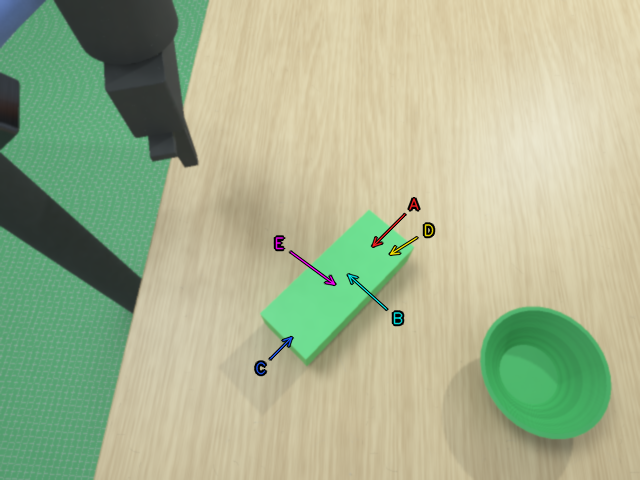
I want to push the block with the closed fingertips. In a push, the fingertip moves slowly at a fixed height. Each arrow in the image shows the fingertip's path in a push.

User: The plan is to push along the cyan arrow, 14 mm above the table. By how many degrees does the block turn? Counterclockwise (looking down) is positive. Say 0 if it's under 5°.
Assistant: 24
